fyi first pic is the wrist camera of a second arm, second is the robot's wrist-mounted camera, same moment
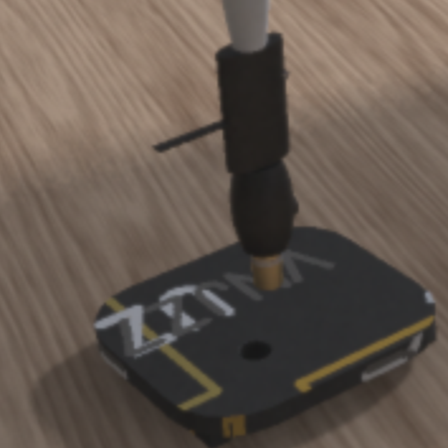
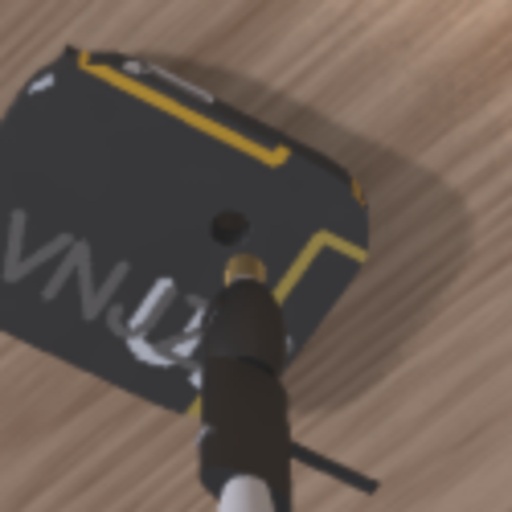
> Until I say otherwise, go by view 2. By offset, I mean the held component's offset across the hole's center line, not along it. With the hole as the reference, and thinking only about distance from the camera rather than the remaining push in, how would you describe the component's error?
Closer to the camera than the target

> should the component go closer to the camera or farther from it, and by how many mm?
farther from the camera, 3.4 mm

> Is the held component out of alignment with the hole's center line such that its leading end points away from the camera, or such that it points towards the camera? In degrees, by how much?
1° towards
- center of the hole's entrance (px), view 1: [254, 350]
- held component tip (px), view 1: [268, 282]
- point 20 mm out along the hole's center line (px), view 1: [244, 214]
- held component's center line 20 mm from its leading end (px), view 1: [256, 135]
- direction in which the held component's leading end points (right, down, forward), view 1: [0.07, 0.81, 0.58]
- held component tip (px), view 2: [245, 269]
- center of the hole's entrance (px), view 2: [230, 228]
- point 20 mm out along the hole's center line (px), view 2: [228, 349]
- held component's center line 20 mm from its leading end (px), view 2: [245, 405]
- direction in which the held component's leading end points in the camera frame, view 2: [-0.01, -0.39, 0.92]
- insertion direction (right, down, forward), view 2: [0.00, -0.38, 0.92]
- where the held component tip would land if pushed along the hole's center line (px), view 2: [245, 201]
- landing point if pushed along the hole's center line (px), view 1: [274, 362]

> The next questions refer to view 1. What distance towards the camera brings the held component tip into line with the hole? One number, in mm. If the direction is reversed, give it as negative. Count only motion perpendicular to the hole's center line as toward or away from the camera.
-2.9
